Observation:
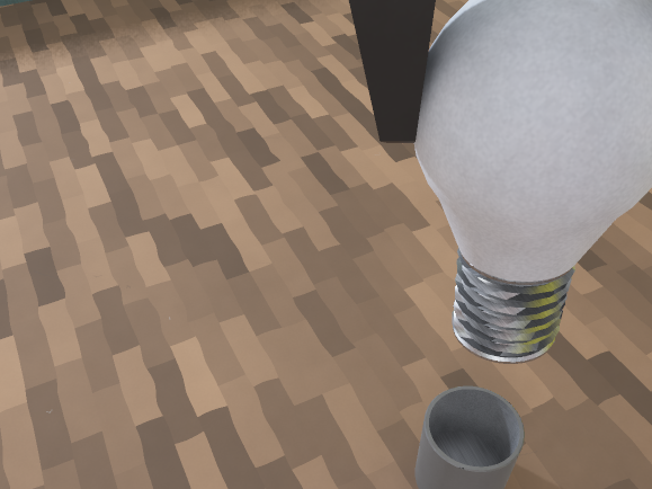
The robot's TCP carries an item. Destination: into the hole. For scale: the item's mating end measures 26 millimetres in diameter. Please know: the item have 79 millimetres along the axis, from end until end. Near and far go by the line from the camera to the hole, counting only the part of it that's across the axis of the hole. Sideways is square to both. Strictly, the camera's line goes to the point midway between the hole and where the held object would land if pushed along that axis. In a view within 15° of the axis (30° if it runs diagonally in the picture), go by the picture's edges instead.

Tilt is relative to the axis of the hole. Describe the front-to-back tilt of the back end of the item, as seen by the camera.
Leaning away from the camera

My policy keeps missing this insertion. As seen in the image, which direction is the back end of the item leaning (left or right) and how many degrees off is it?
Left, 4.9 degrees

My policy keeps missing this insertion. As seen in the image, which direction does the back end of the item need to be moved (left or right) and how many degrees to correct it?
Right, 4.9 degrees

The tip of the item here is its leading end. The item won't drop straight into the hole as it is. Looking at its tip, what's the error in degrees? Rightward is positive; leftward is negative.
+4.9°
